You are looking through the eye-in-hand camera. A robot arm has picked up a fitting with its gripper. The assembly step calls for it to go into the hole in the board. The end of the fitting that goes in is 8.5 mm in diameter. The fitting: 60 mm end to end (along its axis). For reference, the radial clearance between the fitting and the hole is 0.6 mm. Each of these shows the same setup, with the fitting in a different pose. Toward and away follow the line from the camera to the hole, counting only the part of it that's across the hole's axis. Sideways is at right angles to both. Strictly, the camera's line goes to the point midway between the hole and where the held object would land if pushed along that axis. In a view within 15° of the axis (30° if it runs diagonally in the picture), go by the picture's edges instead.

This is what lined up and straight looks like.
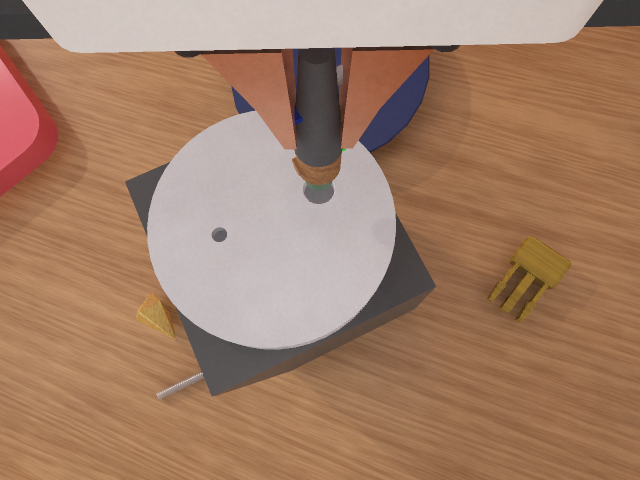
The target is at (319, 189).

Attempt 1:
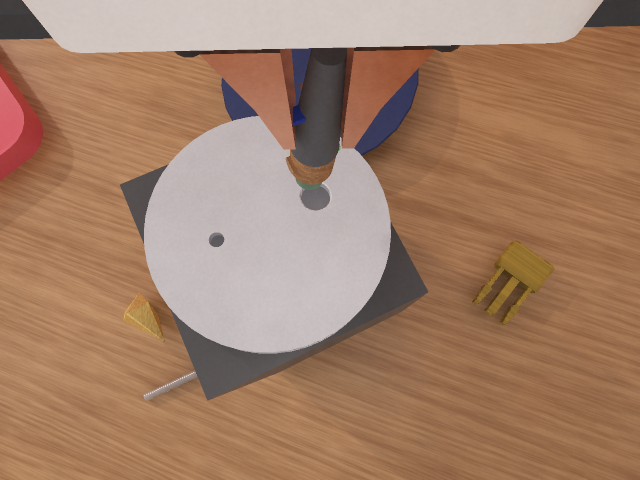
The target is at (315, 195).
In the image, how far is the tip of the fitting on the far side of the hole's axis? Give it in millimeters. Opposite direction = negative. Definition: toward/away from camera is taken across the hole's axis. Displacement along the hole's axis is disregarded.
1
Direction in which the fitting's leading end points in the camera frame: [-0.07, 0.25, 0.97]

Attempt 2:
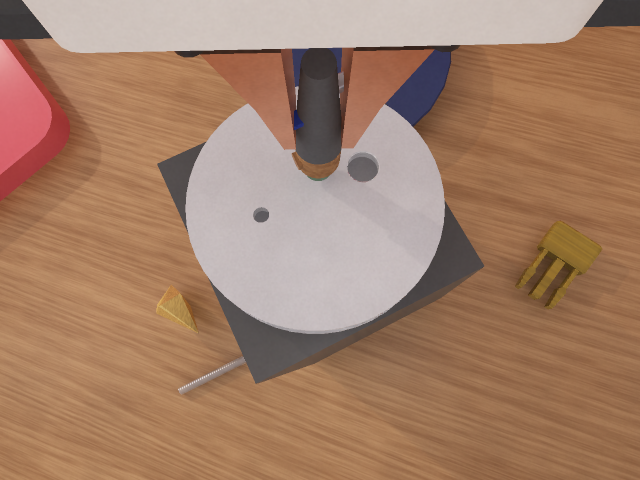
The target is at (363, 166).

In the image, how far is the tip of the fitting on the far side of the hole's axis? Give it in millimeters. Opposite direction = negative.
-3
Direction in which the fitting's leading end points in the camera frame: [0.00, 0.16, 0.99]

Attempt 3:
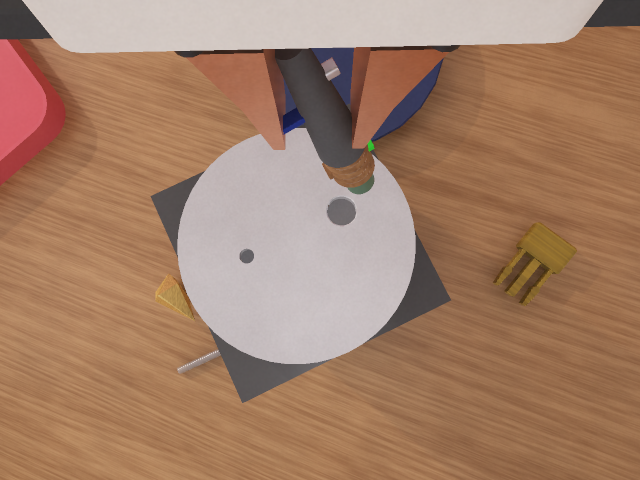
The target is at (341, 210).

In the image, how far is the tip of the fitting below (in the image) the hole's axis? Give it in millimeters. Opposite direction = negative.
-5
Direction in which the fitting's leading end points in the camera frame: [0.30, 0.30, 0.90]

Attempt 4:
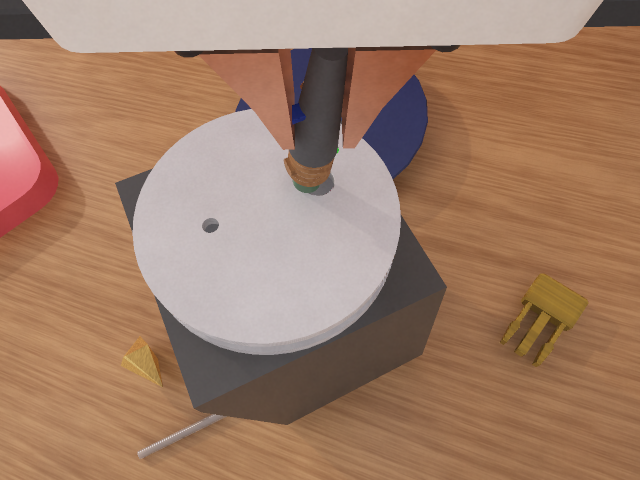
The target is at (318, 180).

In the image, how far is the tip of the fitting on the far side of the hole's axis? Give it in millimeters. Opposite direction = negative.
0
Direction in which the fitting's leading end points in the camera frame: [-0.09, 0.28, 0.96]

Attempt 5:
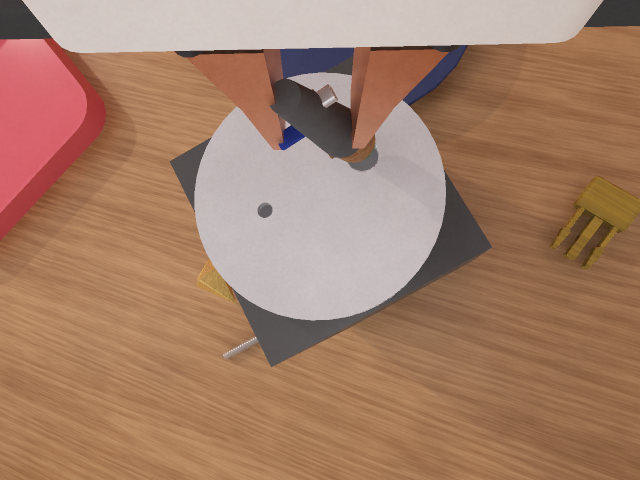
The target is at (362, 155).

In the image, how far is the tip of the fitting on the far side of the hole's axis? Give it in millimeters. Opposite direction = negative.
2
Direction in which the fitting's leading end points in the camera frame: [0.32, -0.04, 0.95]

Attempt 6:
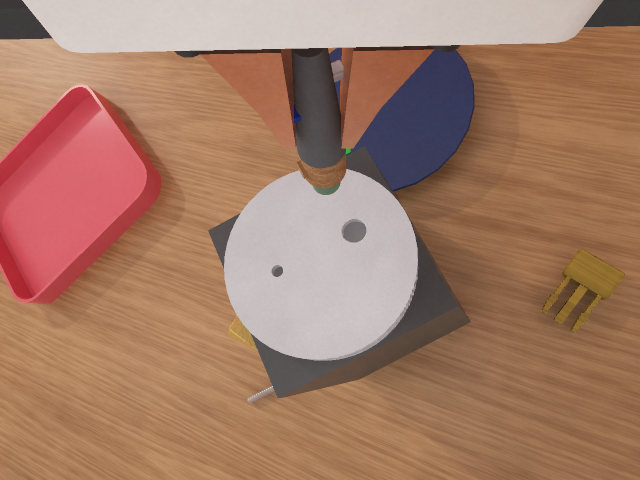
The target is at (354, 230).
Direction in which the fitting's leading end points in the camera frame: [0.07, 0.30, 0.95]

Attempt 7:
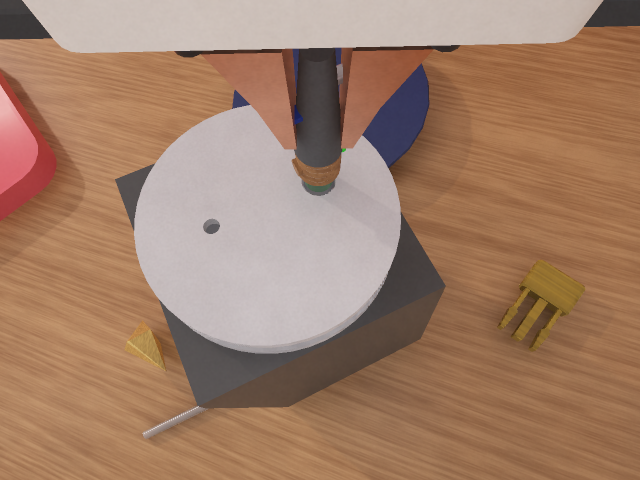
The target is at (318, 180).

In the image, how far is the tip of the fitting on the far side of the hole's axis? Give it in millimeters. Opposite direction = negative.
0
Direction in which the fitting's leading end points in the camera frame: [0.01, 0.27, 0.96]
